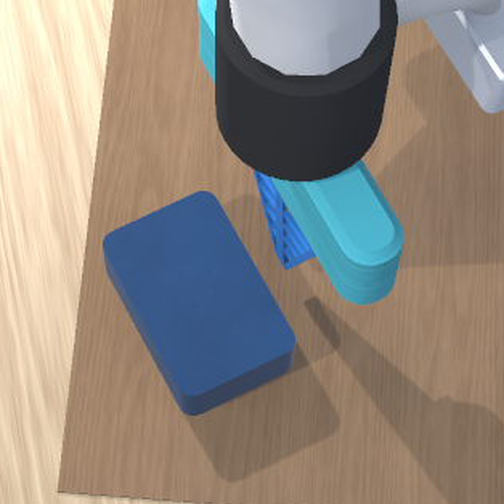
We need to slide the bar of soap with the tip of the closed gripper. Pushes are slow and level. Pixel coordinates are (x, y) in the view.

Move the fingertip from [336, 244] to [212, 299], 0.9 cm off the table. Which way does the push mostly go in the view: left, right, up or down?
left

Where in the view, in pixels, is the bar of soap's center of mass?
[198, 302]

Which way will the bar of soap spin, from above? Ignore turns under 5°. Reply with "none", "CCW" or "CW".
none
